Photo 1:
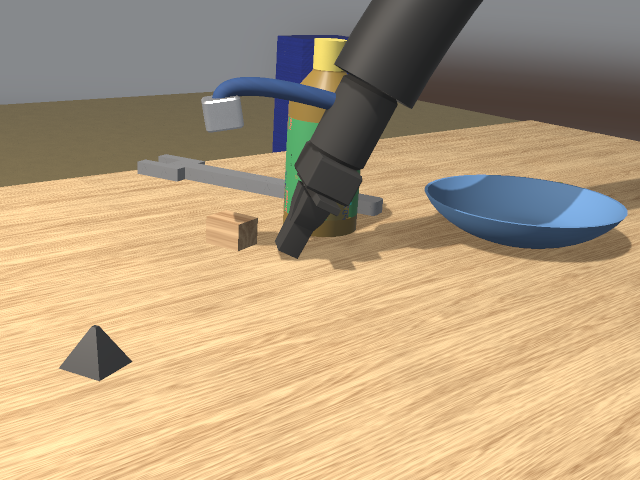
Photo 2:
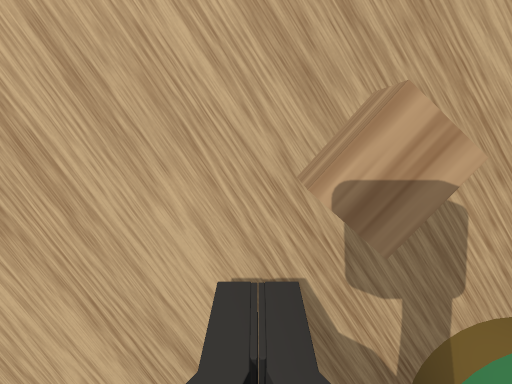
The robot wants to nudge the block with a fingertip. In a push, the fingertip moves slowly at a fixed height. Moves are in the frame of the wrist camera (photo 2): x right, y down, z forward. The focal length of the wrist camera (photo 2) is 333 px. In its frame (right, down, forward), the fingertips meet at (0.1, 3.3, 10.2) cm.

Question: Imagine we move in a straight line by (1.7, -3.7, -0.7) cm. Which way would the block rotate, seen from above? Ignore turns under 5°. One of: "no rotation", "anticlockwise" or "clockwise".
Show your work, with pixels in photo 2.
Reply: The push goes from (258, 300) to (317, 180).
In photo 2, it goes mostly up.
The center of mass is at (379, 168). Projected to the push's height, it's at (372, 166).
The push's line passes left of the center of mass.
Pushing up, left of the center of mass, turns it clockwise.
Answer: clockwise

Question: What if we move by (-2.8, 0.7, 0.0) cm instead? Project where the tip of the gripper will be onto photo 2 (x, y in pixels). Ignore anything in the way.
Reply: (165, 324)
